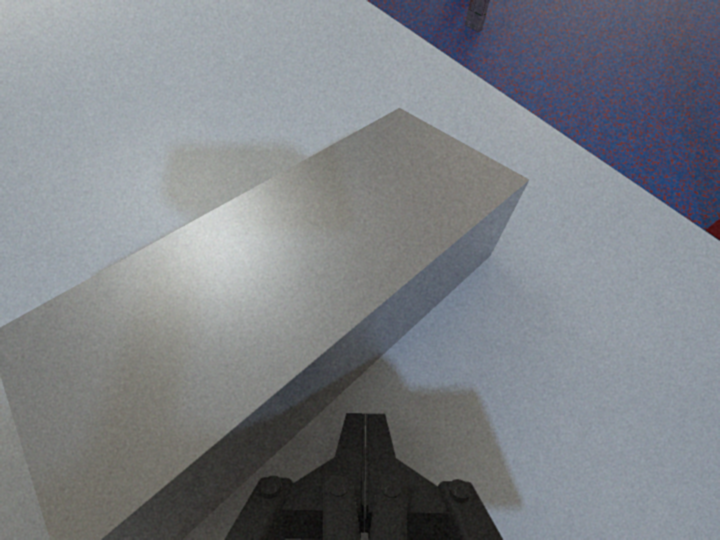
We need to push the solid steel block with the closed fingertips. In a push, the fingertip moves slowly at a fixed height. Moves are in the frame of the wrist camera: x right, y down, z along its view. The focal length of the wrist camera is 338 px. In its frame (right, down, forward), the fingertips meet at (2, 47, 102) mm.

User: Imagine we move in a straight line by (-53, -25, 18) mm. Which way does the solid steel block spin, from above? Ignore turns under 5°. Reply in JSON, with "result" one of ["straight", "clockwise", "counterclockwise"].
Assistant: {"result": "clockwise"}

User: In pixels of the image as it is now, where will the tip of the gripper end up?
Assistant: (215, 330)

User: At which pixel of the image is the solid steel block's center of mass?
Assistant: (309, 284)

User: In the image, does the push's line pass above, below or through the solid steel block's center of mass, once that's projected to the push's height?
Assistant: Below it

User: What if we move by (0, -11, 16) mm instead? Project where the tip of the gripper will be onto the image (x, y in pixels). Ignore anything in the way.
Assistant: (365, 373)
